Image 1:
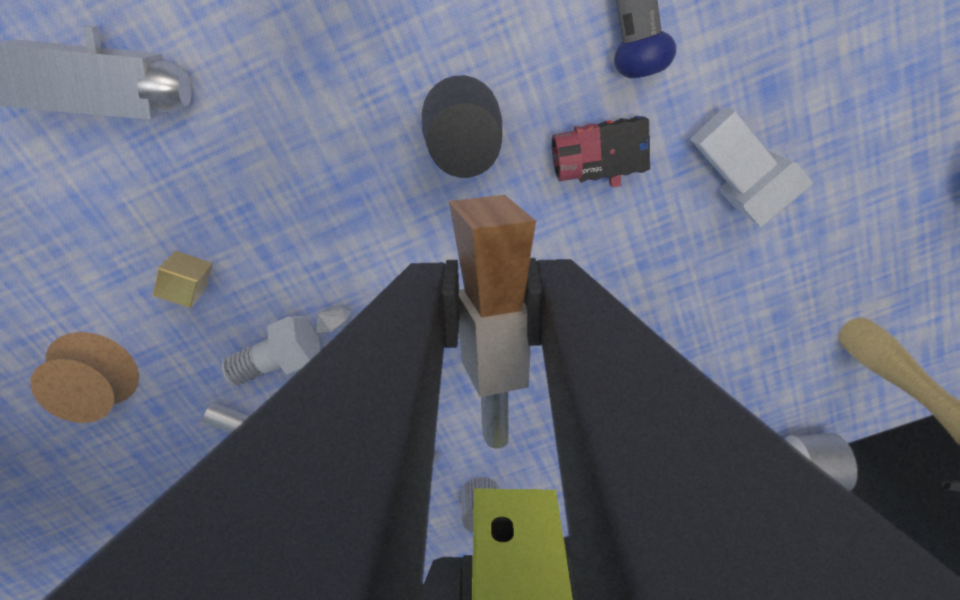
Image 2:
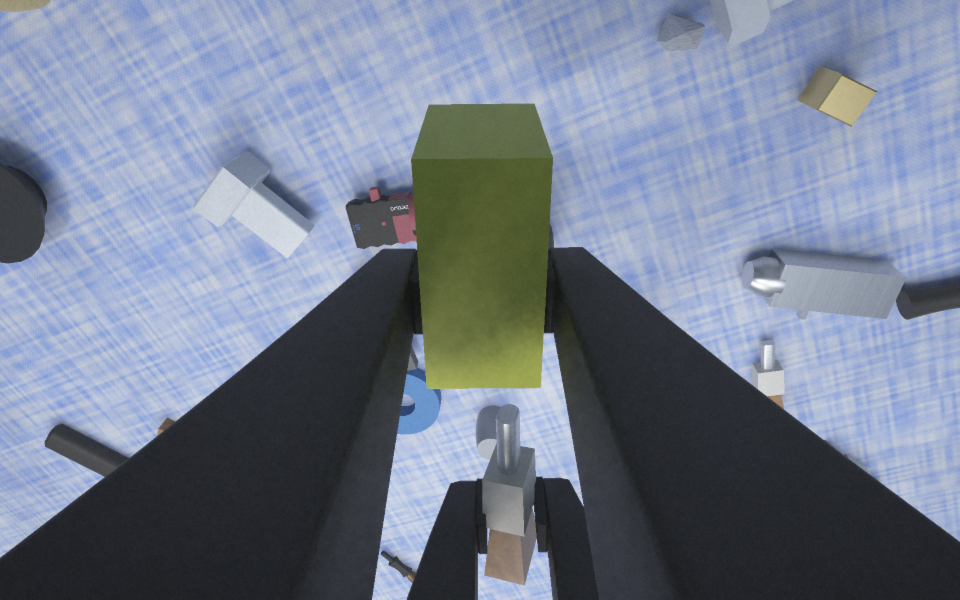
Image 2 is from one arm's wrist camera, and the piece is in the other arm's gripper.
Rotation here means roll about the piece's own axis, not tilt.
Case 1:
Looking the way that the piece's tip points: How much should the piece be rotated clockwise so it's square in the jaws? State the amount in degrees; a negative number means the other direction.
17
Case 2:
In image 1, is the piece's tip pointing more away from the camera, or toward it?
Away
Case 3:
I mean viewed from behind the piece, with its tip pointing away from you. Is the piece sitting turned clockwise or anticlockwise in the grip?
Anticlockwise
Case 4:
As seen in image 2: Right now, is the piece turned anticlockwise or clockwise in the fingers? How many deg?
Clockwise, 17°
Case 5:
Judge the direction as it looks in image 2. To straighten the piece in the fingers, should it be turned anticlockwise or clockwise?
Anticlockwise
